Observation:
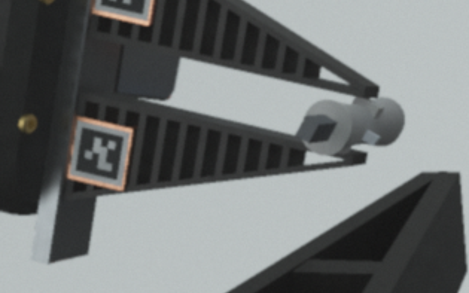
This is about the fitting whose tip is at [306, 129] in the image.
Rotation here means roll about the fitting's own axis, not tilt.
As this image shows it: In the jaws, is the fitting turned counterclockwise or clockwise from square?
clockwise

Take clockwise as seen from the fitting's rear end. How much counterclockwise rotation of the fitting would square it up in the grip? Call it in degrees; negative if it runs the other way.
-19

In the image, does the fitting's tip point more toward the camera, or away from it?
toward
